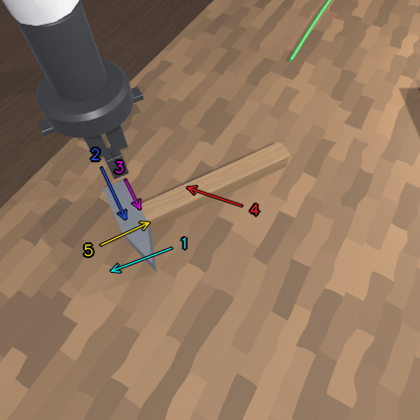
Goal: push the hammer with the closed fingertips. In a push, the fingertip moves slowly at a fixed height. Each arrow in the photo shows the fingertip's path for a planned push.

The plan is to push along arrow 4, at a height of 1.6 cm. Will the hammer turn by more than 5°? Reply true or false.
true
